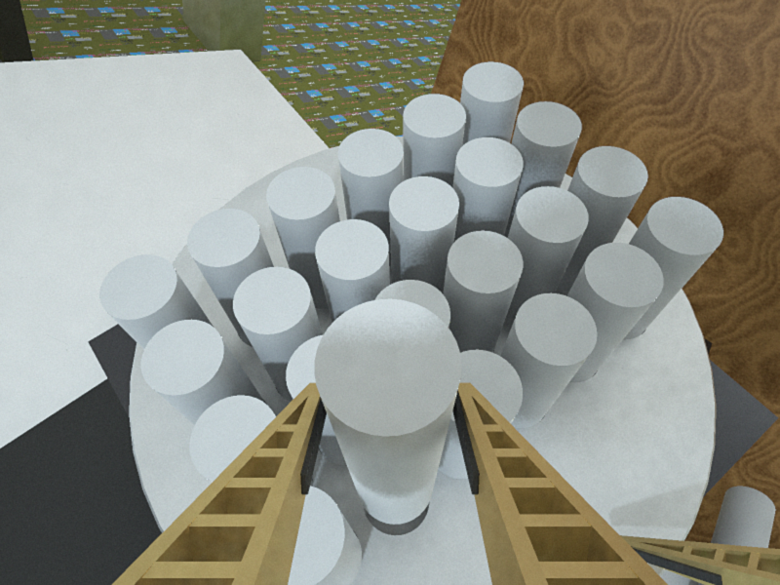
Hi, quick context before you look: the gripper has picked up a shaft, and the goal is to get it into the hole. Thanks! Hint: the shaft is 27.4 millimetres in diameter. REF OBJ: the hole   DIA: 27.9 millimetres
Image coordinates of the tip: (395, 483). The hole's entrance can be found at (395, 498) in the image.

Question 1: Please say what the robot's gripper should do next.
It's lined up and straight, so slide it straight in.

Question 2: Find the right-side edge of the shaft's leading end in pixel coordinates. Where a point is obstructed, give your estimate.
(432, 483)

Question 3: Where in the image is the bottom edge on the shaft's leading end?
(395, 524)

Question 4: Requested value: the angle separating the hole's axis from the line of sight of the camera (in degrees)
9

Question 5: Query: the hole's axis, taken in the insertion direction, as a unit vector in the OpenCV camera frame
[0.02, 0.50, 0.86]

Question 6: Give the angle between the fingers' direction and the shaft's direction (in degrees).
46

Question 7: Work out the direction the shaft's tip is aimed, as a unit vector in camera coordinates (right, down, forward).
[0.02, 0.51, 0.86]

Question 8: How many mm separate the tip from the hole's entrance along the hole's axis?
Can't tell exactly when looking along the axis: about 20 to 45 mm. A side view would settle it.

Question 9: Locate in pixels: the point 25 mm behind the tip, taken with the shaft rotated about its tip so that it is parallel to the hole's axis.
(394, 468)

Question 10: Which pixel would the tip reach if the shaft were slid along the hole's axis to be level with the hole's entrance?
(395, 499)

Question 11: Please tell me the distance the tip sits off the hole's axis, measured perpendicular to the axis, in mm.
0.1
